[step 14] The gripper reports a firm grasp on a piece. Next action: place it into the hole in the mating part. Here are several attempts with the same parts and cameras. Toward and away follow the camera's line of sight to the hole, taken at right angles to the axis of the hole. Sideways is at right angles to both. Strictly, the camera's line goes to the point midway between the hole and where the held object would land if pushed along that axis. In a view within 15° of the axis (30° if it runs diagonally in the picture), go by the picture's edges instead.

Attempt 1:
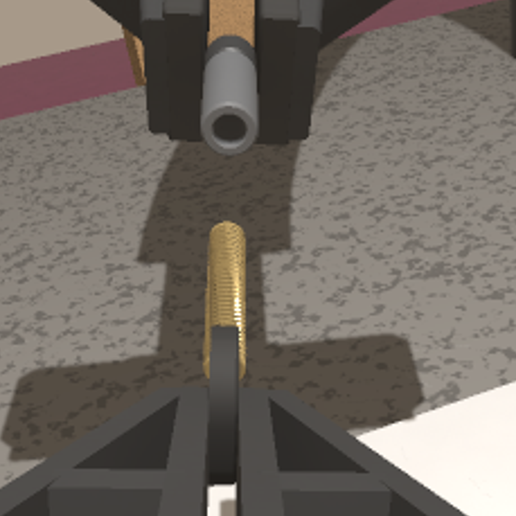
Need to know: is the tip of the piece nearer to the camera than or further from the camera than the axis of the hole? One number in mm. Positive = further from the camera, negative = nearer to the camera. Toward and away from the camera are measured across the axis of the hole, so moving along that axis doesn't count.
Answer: 0.0
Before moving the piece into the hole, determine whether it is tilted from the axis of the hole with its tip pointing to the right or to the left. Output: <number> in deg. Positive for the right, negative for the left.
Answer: 0
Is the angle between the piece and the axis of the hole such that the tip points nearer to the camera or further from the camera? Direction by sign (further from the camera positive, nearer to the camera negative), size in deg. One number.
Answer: 0
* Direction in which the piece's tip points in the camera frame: [-0.05, -0.68, 0.74]

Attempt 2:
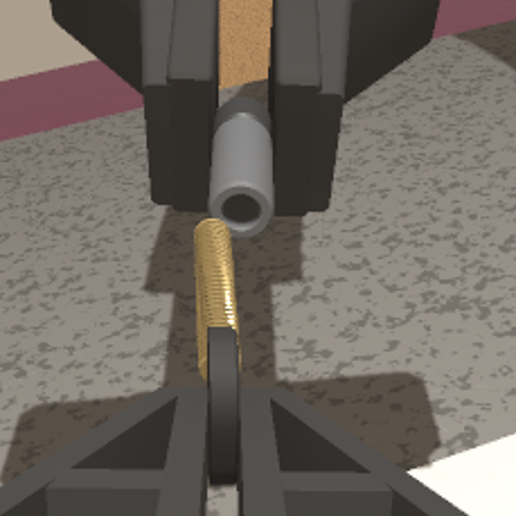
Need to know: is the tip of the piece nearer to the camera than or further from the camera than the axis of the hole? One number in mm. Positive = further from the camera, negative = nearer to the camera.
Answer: -0.8
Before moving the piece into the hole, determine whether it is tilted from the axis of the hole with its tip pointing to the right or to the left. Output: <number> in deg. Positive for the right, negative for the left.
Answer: -4
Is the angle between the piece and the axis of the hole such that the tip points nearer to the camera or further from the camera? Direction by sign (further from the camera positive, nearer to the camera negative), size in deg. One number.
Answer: -1
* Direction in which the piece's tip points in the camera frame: [-0.10, -0.69, 0.72]

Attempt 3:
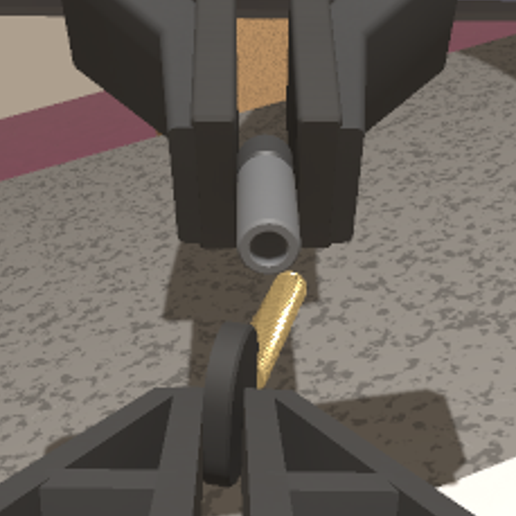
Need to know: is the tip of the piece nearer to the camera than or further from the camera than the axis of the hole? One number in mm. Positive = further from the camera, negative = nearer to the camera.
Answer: 1.8
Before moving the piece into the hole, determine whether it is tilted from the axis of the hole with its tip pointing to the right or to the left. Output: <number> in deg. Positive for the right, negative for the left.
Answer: 13
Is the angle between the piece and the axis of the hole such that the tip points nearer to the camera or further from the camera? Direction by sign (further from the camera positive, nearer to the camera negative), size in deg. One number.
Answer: 12
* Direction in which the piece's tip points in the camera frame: [0.18, -0.49, 0.85]

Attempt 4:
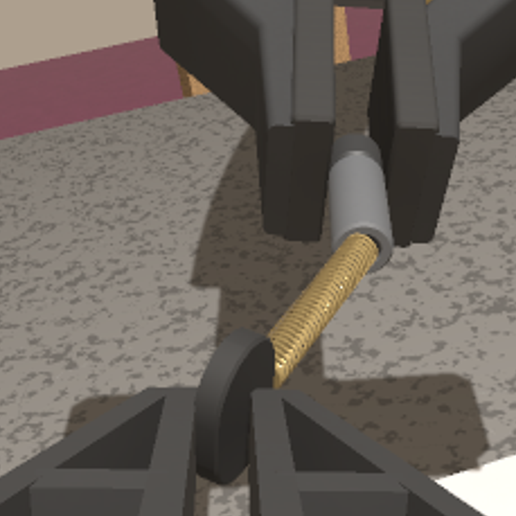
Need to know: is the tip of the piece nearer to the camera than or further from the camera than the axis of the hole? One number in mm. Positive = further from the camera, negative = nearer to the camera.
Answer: -7.2
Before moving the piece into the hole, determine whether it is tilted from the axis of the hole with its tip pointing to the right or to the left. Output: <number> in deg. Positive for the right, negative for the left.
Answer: 27
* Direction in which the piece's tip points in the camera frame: [0.45, -0.62, 0.65]

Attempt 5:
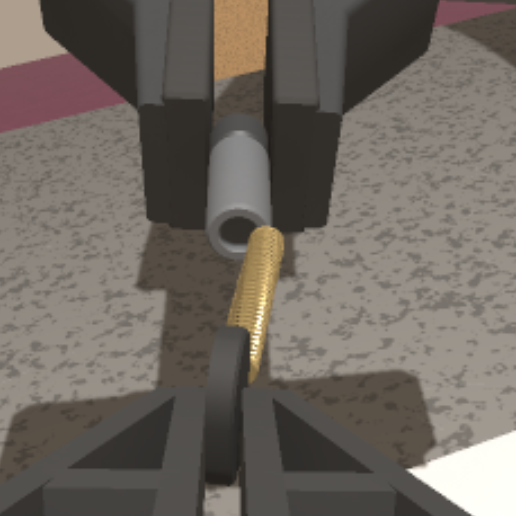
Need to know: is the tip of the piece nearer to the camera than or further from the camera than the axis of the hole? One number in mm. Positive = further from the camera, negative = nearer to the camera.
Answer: -1.2
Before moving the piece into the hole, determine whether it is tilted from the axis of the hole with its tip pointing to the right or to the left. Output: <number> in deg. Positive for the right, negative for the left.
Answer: 8
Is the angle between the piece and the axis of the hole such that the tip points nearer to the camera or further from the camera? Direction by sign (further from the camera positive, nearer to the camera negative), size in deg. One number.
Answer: 1
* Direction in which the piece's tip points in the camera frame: [0.10, -0.66, 0.74]

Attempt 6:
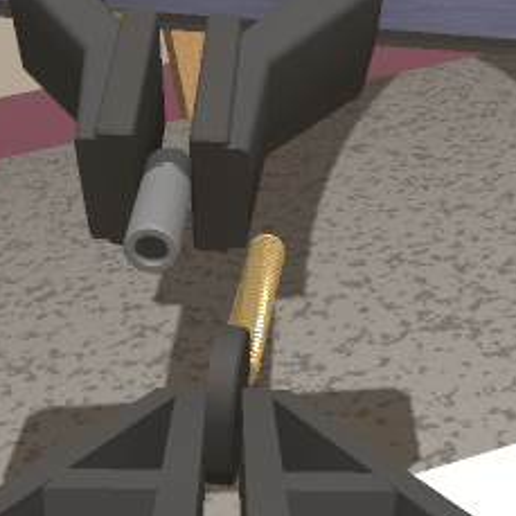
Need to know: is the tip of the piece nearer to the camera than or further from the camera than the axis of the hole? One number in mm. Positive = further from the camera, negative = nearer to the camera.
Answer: -14.3
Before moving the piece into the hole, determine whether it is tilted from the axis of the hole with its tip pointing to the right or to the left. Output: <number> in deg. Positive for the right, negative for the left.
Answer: 5
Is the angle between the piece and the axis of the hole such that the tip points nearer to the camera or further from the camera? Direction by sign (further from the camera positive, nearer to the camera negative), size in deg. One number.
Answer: 1
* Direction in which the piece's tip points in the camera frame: [0.10, -0.63, 0.77]

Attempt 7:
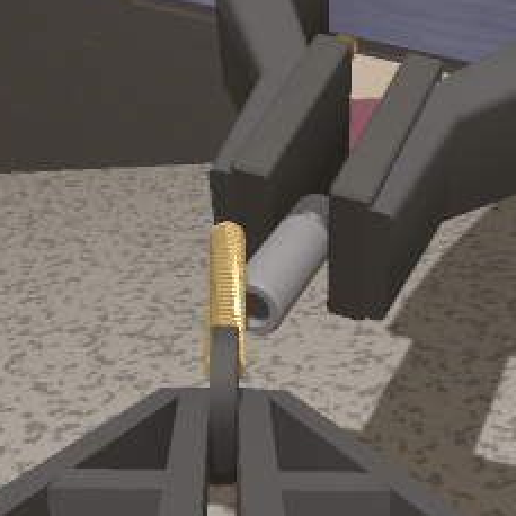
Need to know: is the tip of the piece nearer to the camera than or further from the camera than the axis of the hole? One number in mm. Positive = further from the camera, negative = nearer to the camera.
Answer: -6.6
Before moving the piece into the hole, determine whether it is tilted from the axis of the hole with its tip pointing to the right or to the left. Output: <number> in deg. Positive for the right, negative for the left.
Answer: -21
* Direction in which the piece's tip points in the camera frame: [-0.05, -0.68, 0.74]

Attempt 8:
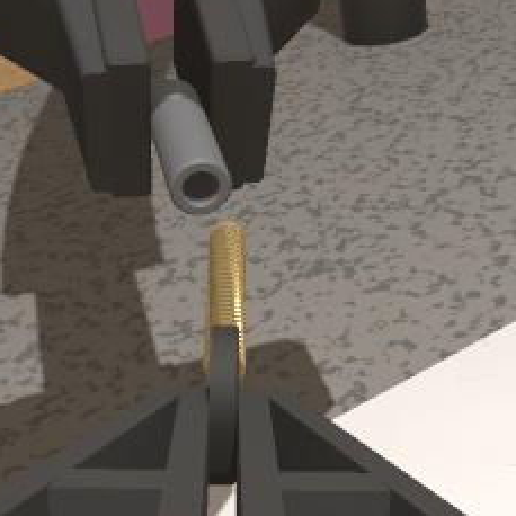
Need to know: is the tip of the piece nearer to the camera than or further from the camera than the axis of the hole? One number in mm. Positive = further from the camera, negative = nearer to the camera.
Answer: -0.4
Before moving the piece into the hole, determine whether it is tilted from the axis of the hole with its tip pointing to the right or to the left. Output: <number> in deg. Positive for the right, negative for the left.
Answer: 11
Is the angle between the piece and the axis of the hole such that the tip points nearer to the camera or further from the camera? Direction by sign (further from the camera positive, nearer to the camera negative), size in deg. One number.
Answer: 4
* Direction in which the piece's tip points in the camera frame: [-0.05, -0.68, 0.74]
